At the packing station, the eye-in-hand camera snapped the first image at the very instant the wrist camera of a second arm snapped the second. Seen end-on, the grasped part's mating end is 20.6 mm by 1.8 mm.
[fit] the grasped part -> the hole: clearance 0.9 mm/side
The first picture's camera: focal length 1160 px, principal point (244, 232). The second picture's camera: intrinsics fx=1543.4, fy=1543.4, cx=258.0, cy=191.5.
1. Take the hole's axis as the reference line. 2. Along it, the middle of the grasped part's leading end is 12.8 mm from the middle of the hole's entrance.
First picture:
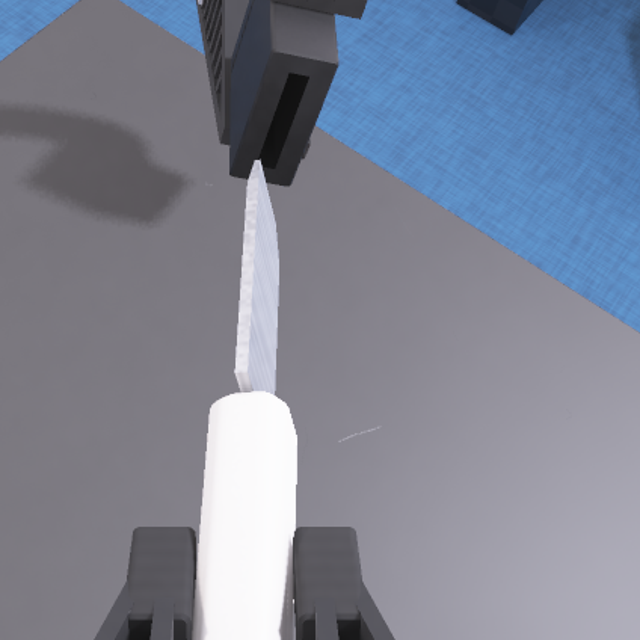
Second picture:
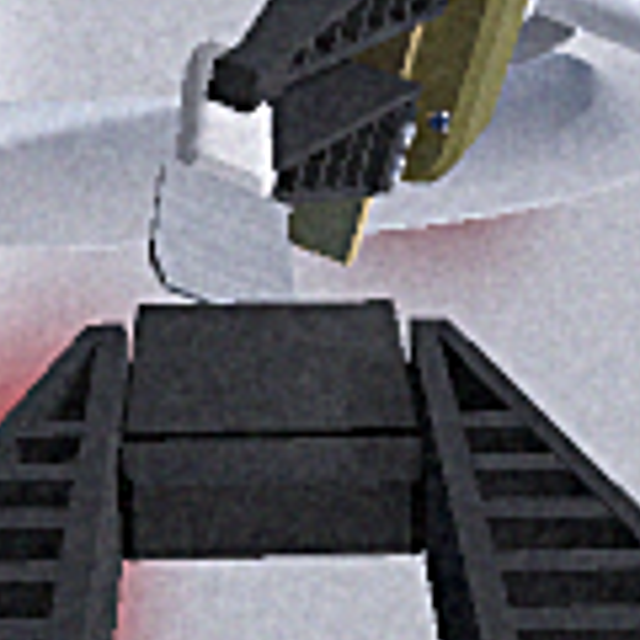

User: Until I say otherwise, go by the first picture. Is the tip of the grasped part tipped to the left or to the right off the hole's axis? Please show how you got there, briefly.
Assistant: Tip at (265, 193)
50 mm back along its center line: (253, 438)
If it were straight, that would be at (270, 440)
The difference has a component of 16.5 px to the left
At about 7.01 px/mm, that's 16.5 / 7.01 = 2.4 mm
Its rear end leans asin(2.4 / 50) = 3° that way, so its tip points to the right
So: Right
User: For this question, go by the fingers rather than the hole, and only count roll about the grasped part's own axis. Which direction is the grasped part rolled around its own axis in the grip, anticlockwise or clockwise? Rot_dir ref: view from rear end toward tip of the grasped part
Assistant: Anticlockwise
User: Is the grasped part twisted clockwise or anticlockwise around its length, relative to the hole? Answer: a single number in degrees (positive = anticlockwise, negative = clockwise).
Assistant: 25
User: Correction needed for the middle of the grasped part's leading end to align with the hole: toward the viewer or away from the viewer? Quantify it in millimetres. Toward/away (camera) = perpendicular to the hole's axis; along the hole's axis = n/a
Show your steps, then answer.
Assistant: The first picture: tip at (265, 193), hole at (281, 122)
The second picture: tip at (222, 308), hole at (266, 344)
Let g be the gap along the axis, d the offset away from the first picture's camera, and s the offset to the right in the first picture
s ≈ -3.1 mm
In the first picture it looks 11.9 mm out along the axis: 0.66 g + 0.75 d + 0.01 s = 11.9
In the second picture it looks -5.4 mm across the axis (right is positive): -0.95 d + 0.3 s = -5.4
Solving: g = 12.7 mm, d = 4.7 mm
So: 4.7 mm toward
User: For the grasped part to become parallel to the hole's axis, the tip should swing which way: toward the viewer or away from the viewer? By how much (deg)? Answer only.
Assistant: 1° toward
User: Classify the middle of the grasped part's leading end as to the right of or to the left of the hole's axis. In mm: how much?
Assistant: 3.1 mm left
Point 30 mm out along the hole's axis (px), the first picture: (285, 248)
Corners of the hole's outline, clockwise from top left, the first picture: (289, 72), (309, 76), (274, 169), (255, 165)
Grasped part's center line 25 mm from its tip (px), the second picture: (222, 235)
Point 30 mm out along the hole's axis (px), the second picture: (261, 239)
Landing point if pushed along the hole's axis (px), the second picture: (221, 358)
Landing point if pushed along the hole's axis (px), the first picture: (264, 142)
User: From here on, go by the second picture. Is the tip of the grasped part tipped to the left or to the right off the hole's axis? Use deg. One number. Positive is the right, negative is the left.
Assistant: 0
